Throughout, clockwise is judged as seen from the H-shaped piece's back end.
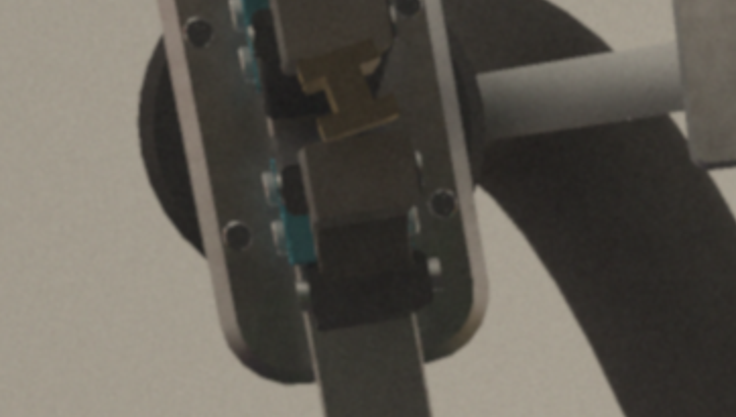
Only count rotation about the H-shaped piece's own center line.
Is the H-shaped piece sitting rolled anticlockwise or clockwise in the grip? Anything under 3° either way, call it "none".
Clockwise
